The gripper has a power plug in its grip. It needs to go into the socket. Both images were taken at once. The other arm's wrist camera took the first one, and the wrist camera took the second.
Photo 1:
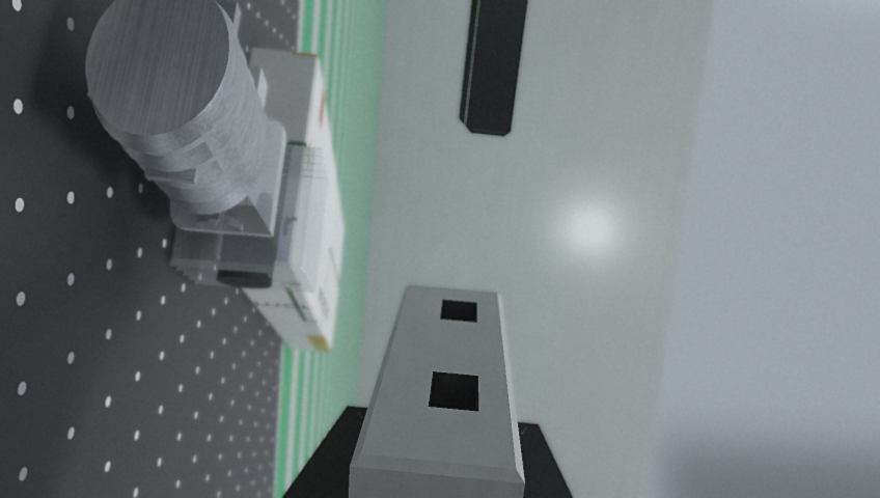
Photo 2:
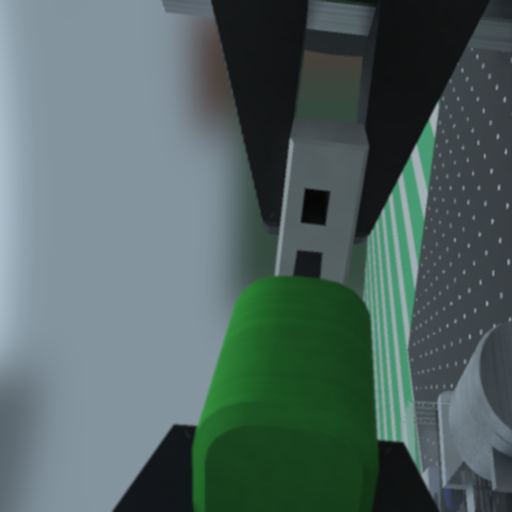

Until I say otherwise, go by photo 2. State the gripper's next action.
Tilt the power plug's back end 3.1 deg toward the viewer, pivoting on its tip. Roll it 2.5 deg clockwise, as seen from its back end. Then guide it straight in.
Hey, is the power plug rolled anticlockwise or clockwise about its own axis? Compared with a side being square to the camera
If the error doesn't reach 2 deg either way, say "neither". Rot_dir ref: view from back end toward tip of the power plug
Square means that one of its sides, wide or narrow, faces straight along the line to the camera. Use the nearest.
neither
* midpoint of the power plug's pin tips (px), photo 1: (478, 128)
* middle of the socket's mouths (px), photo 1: (457, 344)
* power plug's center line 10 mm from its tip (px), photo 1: (489, 33)
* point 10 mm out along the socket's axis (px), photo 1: (464, 267)
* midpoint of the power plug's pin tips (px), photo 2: (303, 325)
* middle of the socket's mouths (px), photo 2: (308, 257)
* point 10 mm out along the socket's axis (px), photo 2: (307, 279)
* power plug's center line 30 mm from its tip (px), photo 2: (287, 459)
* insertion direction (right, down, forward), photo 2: [0.06, -0.41, 0.91]
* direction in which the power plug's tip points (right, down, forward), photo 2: [0.10, -0.46, 0.88]
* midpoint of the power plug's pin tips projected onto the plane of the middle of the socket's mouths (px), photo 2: (307, 259)
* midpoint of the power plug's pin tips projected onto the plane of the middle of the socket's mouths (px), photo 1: (458, 343)
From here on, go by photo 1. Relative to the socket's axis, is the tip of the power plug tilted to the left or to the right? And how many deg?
left, 1.5 deg
